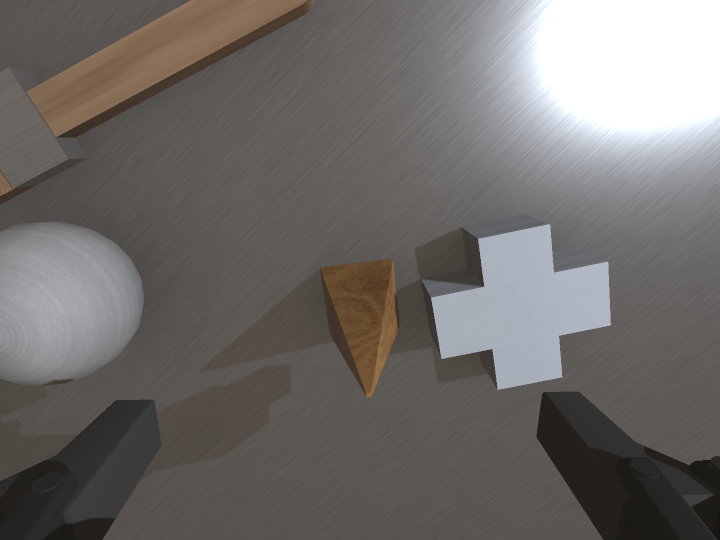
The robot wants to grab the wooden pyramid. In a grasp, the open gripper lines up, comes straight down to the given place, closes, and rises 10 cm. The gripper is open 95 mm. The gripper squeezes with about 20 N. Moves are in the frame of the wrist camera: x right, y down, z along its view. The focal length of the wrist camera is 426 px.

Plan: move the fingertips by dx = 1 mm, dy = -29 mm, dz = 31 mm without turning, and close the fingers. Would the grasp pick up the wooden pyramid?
No

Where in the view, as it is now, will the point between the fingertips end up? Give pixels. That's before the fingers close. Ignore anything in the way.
(357, 295)
